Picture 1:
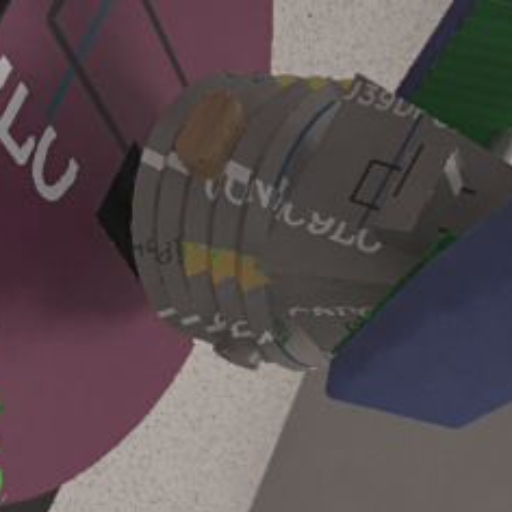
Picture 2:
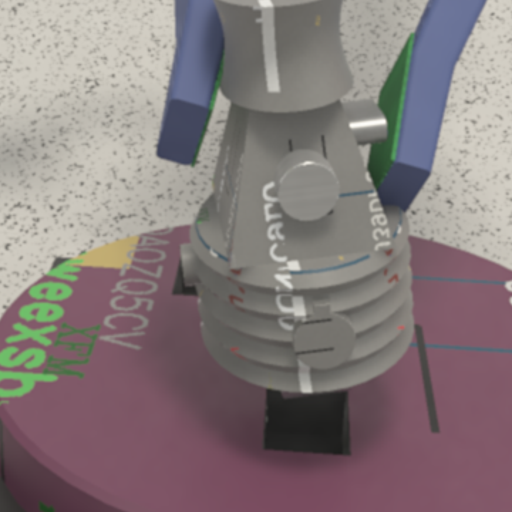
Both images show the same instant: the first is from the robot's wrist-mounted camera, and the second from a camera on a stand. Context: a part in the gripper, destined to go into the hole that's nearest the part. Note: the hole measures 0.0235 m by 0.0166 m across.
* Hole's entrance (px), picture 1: [140, 218]
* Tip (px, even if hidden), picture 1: [173, 207]
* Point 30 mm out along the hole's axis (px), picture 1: [283, 227]
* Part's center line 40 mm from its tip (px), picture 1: [377, 248]
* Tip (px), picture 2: [309, 369]
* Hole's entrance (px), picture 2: [306, 418]
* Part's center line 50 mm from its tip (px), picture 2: [290, 140]
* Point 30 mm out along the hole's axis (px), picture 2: [316, 288]
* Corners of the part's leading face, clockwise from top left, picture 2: [272, 350], [333, 342], [350, 390], [284, 398]
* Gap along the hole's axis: 9.2 mm
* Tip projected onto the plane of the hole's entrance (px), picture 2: [307, 408]
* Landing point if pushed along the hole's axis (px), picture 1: [132, 205]
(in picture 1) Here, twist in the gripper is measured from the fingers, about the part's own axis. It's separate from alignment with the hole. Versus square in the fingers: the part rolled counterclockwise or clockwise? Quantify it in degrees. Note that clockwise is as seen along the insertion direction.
Counterclockwise, 8°
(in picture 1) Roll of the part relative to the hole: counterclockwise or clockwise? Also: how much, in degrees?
Counterclockwise, 9°
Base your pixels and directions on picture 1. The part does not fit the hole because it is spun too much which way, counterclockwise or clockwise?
counterclockwise
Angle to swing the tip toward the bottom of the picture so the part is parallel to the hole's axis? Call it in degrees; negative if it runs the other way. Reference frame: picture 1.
6
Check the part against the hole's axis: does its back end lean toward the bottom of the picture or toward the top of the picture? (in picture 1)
Down
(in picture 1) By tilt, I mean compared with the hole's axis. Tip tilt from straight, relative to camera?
4° away from the camera.
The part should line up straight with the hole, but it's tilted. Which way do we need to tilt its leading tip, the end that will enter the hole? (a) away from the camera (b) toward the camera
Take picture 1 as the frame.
b
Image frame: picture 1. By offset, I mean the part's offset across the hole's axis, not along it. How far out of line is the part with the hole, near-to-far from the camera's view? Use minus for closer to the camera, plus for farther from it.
-3.3 mm
